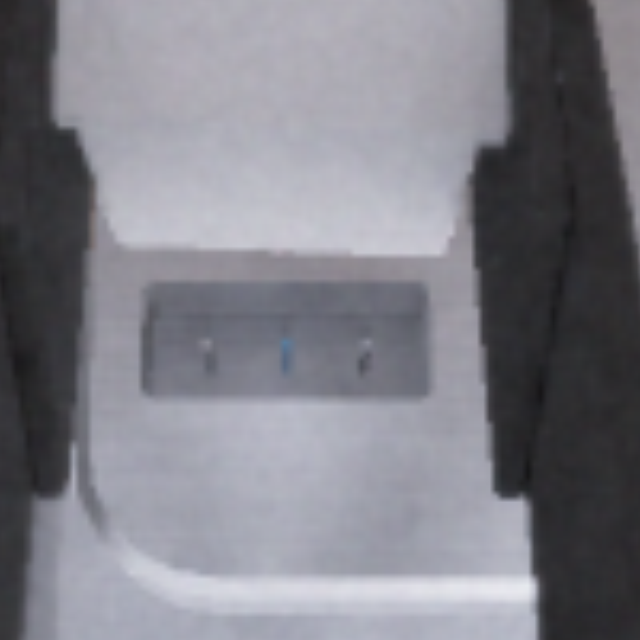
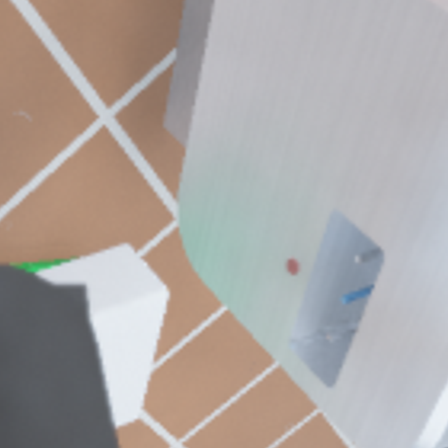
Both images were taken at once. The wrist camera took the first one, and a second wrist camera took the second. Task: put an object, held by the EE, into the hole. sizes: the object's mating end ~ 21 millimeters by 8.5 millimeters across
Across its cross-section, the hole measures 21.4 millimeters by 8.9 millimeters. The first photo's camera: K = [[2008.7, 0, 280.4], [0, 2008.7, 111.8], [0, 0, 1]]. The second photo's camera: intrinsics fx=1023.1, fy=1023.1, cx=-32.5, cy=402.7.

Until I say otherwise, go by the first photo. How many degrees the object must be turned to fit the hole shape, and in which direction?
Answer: 2° counterclockwise
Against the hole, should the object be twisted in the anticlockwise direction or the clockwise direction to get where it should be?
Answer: anticlockwise
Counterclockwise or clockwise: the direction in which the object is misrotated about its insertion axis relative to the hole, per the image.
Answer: clockwise
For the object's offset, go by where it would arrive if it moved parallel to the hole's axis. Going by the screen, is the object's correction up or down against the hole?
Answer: The correction is down on the screen.
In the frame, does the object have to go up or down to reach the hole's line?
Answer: It has to go down in the frame.
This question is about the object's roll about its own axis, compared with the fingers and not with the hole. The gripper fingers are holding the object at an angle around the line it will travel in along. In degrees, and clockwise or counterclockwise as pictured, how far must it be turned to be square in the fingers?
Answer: 2 degrees, counterclockwise
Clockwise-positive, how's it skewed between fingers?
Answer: +2°
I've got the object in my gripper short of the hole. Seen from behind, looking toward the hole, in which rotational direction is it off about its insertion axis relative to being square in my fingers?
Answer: Clockwise
